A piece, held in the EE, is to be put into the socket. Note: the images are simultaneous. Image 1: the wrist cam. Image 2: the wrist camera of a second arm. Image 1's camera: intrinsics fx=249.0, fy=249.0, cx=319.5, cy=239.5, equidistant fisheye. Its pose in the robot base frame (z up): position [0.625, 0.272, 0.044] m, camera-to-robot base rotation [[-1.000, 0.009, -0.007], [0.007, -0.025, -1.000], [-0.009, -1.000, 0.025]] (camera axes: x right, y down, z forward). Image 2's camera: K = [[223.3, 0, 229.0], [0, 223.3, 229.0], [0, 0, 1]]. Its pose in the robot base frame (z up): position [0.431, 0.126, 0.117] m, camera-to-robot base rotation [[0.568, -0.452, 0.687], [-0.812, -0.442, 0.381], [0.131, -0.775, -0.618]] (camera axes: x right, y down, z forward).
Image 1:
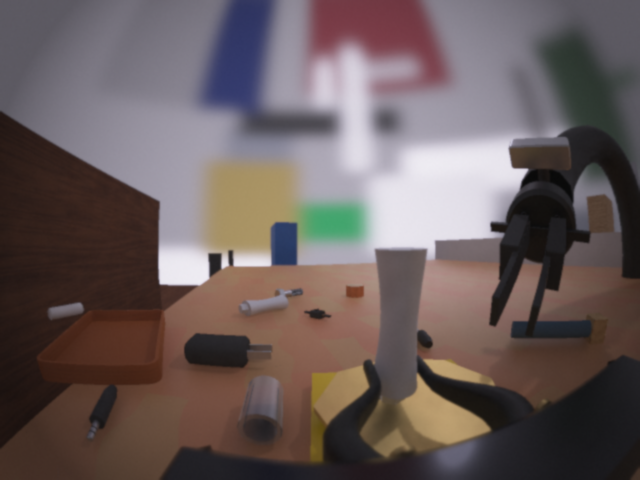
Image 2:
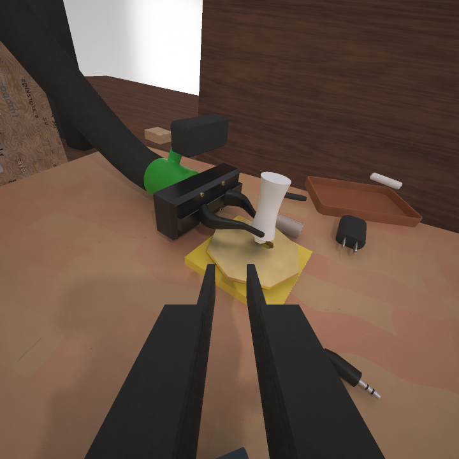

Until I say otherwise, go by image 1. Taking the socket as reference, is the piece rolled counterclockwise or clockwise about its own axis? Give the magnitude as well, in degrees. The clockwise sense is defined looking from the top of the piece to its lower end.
Clockwise, 1°

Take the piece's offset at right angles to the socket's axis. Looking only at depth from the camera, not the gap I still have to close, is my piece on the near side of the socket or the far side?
It's on the near side.

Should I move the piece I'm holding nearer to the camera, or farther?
I should move it farther.

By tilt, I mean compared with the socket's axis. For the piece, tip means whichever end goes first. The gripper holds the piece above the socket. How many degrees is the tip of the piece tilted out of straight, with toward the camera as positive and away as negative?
-2°

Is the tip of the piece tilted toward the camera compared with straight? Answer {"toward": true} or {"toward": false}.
{"toward": false}

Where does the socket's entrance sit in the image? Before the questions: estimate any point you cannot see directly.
(382, 393)

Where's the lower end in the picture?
(391, 397)

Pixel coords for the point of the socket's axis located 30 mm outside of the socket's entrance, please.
(387, 335)

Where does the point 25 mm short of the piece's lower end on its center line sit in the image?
(396, 348)

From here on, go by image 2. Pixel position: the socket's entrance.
(267, 244)

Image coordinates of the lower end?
(259, 240)

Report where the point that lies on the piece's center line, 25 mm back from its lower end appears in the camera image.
(265, 219)

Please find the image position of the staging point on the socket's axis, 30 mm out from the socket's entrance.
(275, 219)

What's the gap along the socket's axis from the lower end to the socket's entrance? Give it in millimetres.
2 mm

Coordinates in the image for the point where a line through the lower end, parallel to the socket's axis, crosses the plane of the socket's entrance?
(259, 241)

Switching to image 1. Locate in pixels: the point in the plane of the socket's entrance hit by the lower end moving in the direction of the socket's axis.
(391, 401)

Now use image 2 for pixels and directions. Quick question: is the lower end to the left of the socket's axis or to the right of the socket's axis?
Left

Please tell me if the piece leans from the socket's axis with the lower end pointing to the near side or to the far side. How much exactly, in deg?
Near side, 1°
